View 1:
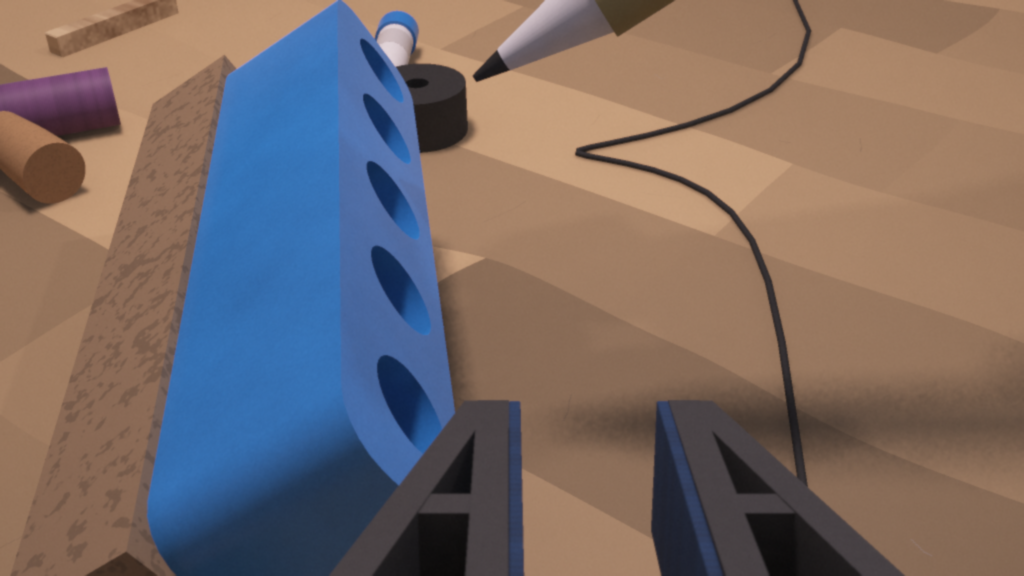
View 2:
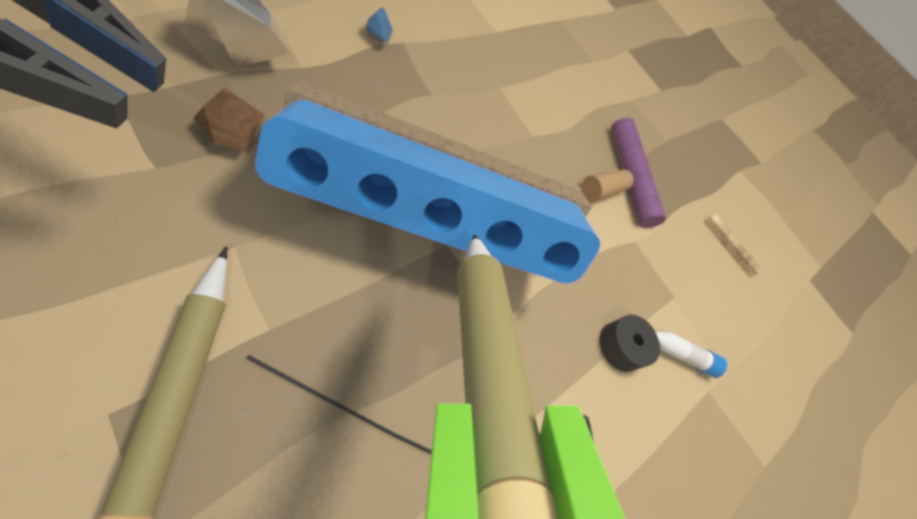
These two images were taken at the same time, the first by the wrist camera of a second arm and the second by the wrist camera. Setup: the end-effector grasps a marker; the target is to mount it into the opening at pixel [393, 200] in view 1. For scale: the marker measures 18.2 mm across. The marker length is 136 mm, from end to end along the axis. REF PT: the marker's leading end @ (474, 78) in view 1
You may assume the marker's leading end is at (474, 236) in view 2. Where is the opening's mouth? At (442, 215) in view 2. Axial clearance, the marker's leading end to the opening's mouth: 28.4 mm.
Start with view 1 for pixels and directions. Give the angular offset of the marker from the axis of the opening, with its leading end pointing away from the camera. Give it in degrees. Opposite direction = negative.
0.0

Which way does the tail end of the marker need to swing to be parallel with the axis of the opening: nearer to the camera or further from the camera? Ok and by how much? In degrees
0.0 deg

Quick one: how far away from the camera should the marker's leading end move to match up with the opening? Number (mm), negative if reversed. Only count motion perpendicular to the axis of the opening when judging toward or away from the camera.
-7.8

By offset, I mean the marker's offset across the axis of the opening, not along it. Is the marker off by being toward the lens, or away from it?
Away from the lens, 7.8 mm.
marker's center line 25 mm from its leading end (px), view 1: (571, 16)
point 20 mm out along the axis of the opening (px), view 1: (468, 152)
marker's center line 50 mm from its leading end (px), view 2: (484, 301)
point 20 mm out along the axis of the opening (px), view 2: (442, 233)
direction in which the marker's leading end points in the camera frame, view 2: [-0.03, -0.50, 0.87]
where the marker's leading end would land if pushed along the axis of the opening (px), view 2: (471, 209)
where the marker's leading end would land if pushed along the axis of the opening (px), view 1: (369, 146)
